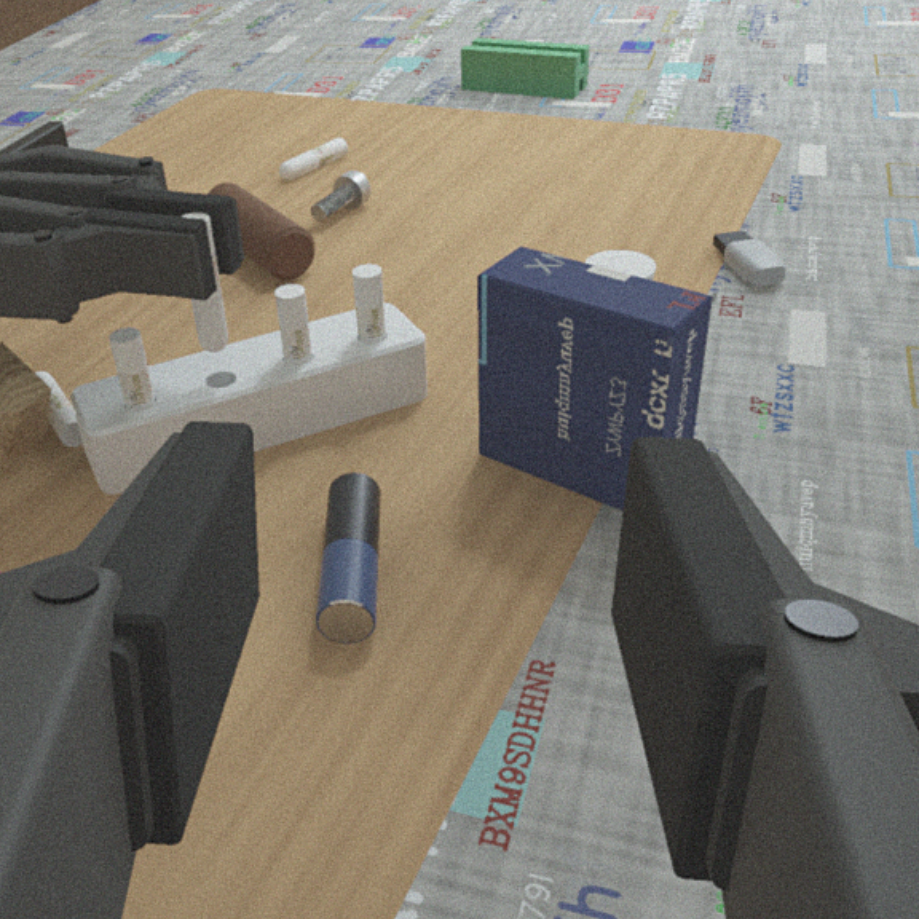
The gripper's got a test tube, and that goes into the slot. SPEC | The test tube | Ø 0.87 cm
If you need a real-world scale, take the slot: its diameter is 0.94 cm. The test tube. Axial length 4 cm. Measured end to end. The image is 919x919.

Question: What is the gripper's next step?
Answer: It's lined up and straight, so guide it straight in.
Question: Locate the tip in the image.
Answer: (215, 350)
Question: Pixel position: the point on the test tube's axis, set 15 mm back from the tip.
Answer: (207, 304)
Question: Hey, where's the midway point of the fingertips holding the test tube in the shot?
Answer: (219, 248)
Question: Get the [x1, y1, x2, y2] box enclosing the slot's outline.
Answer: [205, 371, 236, 388]
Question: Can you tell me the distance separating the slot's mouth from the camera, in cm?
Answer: 32.1 cm
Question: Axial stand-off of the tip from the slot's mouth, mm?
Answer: 9.9 mm
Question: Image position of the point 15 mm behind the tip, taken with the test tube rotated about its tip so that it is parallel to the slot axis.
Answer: (207, 304)
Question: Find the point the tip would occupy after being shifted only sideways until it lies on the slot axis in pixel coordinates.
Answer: (215, 350)
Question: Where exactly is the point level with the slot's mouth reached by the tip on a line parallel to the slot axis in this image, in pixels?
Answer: (220, 379)
